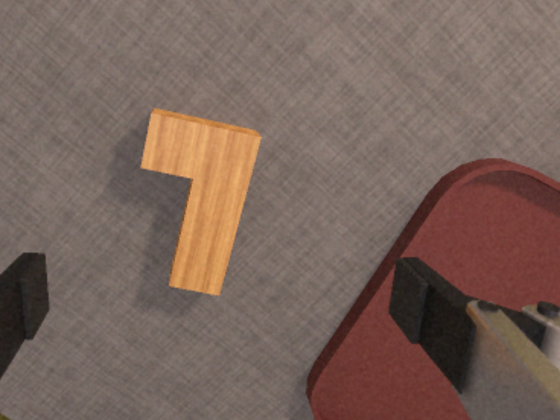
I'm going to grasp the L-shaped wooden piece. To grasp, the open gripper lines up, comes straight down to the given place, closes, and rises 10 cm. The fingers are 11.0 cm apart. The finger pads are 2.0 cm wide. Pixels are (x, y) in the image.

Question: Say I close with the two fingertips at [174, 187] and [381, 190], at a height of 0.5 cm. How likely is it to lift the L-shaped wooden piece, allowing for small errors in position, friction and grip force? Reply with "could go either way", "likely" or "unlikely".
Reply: could go either way
